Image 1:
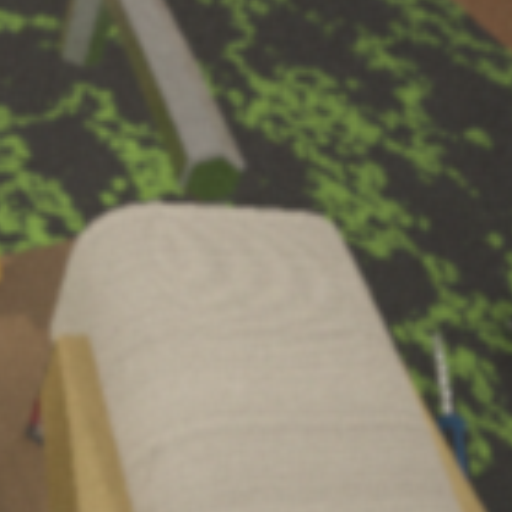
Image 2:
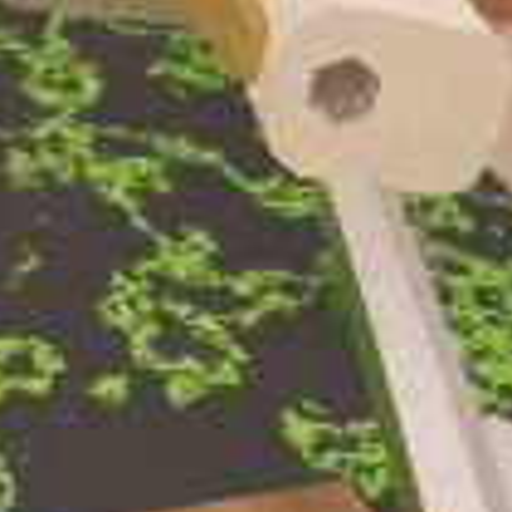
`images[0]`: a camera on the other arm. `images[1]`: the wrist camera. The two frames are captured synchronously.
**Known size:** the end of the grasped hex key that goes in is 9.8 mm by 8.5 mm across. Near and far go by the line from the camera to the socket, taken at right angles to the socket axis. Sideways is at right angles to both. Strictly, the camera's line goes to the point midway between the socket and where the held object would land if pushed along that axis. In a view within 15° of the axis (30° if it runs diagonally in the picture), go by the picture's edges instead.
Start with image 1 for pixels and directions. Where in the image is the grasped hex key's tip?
[212, 178]
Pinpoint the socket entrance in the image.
[253, 290]
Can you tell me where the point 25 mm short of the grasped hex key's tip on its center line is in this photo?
[170, 80]
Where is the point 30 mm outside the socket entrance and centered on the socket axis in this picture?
[185, 133]
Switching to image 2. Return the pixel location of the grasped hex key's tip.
[356, 203]
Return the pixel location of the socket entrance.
[344, 91]
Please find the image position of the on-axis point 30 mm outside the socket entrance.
[402, 204]
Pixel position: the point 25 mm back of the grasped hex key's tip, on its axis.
[399, 328]
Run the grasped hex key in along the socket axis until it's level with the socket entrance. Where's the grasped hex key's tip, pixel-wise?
[313, 111]
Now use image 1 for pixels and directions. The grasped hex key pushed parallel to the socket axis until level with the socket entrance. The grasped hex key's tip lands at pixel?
[269, 311]
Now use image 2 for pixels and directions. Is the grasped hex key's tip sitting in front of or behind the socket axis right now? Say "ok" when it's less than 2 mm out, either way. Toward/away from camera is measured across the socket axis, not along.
ok
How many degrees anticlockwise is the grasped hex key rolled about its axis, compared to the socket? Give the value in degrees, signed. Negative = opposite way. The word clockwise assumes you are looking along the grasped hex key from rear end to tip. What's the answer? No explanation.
3
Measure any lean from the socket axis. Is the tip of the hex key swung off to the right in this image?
Yes.
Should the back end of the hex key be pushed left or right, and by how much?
Right, 2°
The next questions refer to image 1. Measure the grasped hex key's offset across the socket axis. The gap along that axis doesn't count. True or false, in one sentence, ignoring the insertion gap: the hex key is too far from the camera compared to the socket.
True, it is too far from the camera.
